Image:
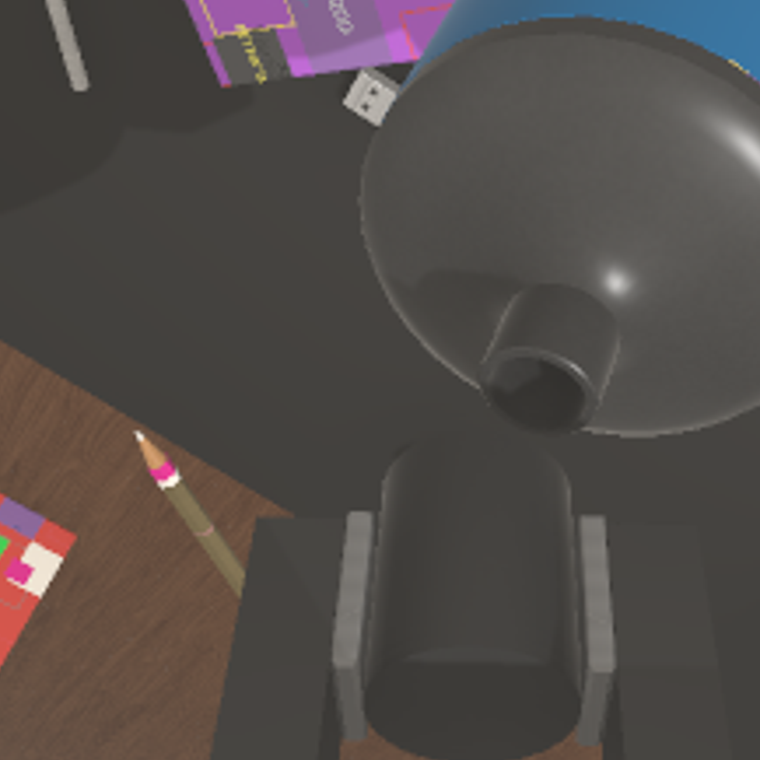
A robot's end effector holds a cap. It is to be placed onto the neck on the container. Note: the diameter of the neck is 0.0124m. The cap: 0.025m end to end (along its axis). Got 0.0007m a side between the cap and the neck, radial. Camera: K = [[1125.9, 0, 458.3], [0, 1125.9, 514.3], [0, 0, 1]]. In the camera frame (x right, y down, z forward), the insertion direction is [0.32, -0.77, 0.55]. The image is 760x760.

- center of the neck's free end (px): (536, 394)
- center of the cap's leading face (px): (476, 494)
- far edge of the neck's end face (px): (521, 430)
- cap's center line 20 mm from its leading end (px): (472, 664)
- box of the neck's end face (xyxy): [477, 348, 597, 437]
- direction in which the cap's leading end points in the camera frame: [0.03, -0.75, 0.66]
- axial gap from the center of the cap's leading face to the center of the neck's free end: 9.8 mm
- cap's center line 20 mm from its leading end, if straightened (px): (406, 666)
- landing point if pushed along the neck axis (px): (505, 422)

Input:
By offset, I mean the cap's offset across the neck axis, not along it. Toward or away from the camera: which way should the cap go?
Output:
Toward the camera

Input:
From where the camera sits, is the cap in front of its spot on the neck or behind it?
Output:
behind

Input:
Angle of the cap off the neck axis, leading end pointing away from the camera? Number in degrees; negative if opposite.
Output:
10
